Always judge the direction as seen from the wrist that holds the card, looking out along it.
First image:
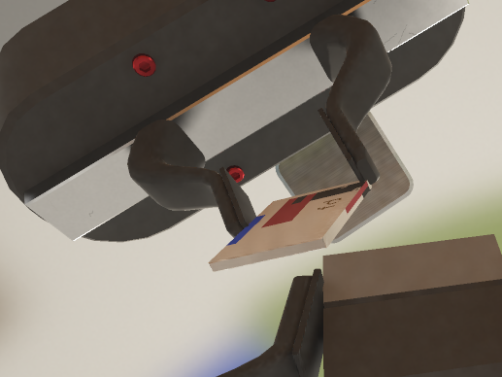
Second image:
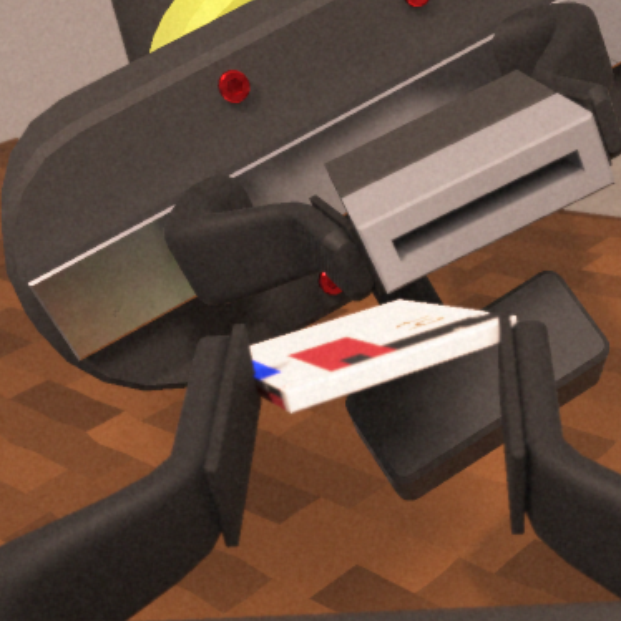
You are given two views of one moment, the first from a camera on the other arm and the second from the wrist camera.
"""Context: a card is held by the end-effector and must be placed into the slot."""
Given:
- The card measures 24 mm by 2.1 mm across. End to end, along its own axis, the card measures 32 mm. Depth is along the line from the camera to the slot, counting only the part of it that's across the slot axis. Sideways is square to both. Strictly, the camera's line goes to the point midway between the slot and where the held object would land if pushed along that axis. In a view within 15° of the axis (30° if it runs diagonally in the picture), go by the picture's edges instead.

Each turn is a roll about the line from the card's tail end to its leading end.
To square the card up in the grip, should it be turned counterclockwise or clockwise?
Clockwise
